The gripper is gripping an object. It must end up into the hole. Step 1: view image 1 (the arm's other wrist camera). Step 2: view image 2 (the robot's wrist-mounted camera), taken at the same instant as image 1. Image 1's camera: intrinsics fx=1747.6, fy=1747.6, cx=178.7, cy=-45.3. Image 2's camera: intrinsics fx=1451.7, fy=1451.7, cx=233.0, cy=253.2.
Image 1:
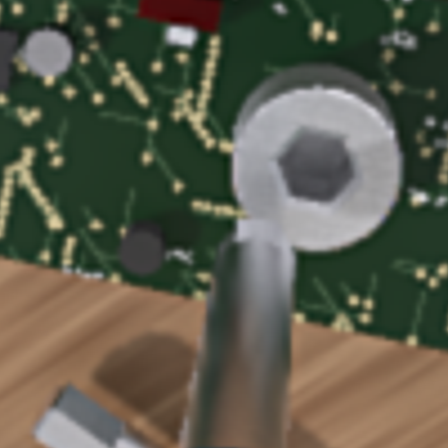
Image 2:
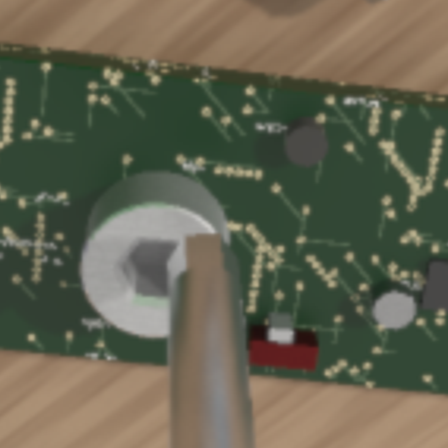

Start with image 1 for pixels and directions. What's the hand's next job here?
Swing the object's rear end 3 degrees away from the camera, pivoting on its tip. Twist it 8 degrees clockwise, as seen from its rear end. Move the object 7.3 mm right and 6.7 mm towards the camera. Then slide it straight in.
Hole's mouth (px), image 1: (316, 171)
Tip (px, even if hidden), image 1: (256, 251)
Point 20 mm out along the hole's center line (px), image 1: (319, 226)
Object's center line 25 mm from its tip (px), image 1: (248, 322)
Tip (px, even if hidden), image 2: (203, 258)
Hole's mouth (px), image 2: (155, 273)
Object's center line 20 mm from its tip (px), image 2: (207, 338)
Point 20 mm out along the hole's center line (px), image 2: (151, 341)
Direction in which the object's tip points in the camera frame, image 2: [-0.04, -0.48, 0.88]
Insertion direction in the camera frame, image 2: [-0.02, -0.43, 0.90]
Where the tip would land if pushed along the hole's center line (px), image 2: (202, 226)
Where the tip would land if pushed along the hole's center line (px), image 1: (258, 221)
